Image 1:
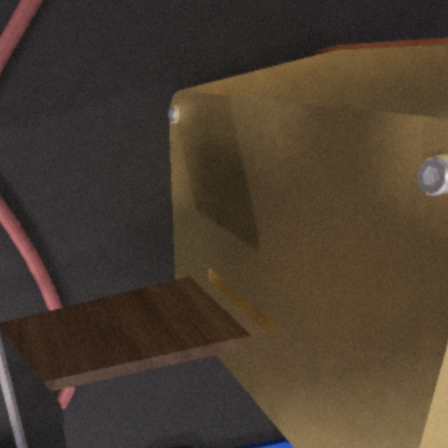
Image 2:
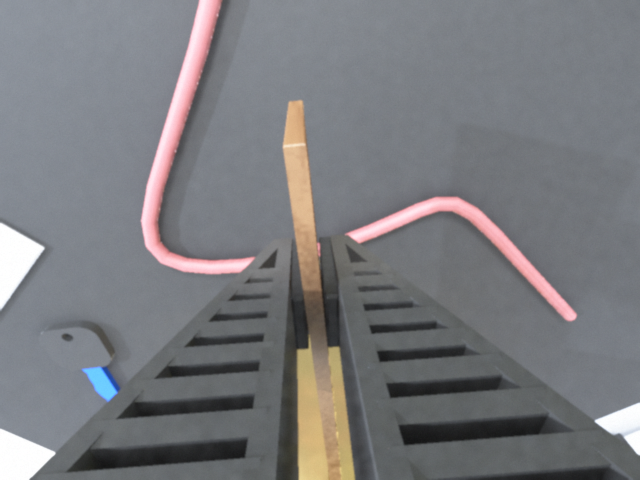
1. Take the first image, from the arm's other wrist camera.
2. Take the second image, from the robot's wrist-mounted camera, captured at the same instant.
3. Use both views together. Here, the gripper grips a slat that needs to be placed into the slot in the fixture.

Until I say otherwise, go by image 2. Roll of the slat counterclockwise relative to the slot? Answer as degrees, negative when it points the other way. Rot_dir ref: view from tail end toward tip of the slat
0.0
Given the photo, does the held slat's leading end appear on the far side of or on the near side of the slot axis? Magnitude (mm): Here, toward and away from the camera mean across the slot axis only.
2 mm to the near side
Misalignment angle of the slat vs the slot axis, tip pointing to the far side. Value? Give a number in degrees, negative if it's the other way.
0.1
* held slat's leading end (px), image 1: (217, 307)
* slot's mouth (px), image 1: (238, 299)
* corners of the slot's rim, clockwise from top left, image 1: (208, 267), (276, 325), (275, 340), (208, 279)
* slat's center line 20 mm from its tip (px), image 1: (127, 328)
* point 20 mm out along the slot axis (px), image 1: (147, 317)
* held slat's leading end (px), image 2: (331, 430)
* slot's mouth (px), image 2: (331, 435)
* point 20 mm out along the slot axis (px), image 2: (329, 392)
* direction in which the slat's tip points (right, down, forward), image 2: [0.08, 0.85, 0.51]
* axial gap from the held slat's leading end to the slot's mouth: 5 mm
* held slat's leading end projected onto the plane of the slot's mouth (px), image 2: (332, 440)
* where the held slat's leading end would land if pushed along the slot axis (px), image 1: (241, 302)
